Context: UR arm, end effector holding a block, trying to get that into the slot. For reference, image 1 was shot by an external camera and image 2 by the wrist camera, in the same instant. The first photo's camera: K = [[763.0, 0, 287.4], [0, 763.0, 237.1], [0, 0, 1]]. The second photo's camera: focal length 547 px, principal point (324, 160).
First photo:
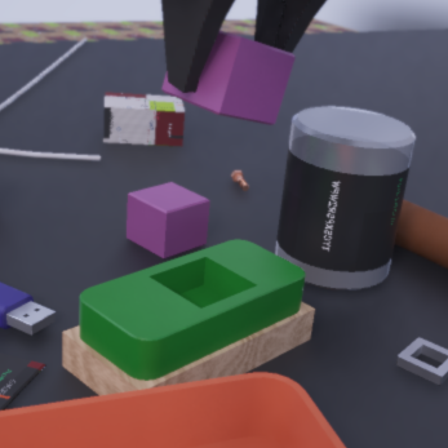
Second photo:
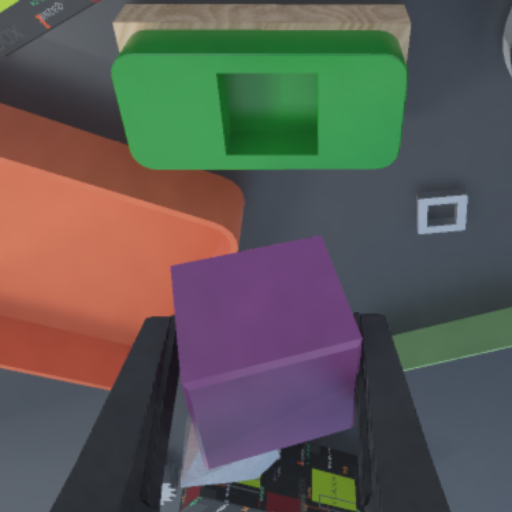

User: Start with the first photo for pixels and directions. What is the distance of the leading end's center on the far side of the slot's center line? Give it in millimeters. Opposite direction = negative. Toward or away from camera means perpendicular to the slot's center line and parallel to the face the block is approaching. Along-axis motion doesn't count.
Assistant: +0.2
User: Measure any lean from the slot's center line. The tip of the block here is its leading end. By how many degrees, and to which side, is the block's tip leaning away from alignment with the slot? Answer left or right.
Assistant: 11 degrees, left
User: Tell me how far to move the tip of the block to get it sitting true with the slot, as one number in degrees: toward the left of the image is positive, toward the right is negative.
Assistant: -11°
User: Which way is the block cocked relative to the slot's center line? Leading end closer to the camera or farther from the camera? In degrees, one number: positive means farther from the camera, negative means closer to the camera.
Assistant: -10
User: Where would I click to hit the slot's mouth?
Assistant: (203, 280)
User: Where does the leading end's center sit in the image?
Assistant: (218, 109)
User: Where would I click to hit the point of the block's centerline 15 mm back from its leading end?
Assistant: (231, 63)
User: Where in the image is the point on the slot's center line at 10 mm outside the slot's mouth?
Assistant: (205, 255)
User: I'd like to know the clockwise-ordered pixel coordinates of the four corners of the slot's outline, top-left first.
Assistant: (148, 276), (205, 256), (257, 285), (201, 308)
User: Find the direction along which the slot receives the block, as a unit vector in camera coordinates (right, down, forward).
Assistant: [-0.12, 0.90, 0.41]
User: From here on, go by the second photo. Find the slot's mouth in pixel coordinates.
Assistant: (270, 116)
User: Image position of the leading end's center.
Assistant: (252, 294)
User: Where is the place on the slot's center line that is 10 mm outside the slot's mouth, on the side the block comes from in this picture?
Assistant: (268, 137)
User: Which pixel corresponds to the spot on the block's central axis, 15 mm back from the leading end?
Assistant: (268, 364)
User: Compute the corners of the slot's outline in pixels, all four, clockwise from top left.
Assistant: (216, 73), (319, 73), (318, 155), (226, 155)
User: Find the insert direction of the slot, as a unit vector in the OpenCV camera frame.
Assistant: [-0.02, -0.61, 0.79]
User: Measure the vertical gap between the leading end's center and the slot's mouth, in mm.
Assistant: 62.1
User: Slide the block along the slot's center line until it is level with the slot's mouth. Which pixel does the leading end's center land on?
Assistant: (270, 116)
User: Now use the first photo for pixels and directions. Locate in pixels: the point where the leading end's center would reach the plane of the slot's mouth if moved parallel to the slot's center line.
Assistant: (203, 280)
